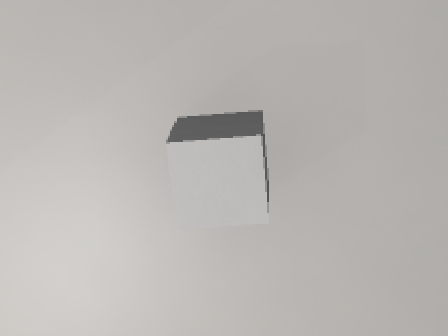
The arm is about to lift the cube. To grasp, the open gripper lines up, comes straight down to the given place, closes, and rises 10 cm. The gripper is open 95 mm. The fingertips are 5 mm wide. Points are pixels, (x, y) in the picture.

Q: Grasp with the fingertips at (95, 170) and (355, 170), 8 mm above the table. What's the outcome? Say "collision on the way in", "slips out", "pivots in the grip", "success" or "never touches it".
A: success
